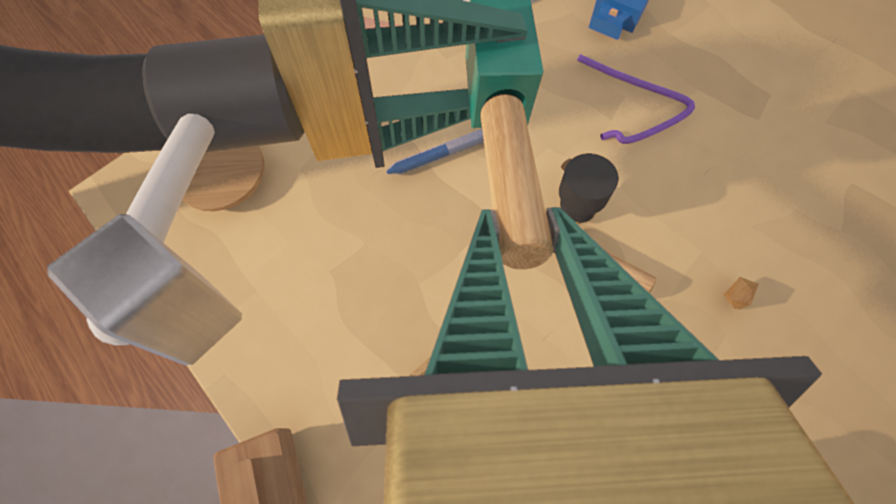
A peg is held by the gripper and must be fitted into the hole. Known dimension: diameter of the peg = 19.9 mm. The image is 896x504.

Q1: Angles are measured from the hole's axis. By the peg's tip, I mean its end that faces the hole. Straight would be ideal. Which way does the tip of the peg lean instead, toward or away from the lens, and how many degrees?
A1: Away from the lens, 10.9°
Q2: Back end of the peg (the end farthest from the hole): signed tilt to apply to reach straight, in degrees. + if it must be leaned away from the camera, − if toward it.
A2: 10.9°
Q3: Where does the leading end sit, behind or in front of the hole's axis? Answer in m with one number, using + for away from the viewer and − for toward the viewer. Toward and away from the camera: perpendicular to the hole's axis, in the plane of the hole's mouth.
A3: -0.0053
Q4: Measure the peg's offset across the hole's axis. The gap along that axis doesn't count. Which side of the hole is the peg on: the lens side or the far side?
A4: the lens side
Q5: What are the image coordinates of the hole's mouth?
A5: (504, 104)
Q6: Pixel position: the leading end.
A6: (502, 111)
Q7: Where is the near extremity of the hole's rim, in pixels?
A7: (503, 89)
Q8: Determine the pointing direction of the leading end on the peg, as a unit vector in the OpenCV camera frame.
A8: [-0.04, -0.82, 0.56]
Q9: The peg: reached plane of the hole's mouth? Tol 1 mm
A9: no
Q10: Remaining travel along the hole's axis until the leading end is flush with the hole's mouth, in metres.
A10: 0.0086 m
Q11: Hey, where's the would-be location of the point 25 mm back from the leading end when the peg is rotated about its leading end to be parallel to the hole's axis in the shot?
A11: (507, 156)
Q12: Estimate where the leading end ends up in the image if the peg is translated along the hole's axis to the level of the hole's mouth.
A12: (500, 97)
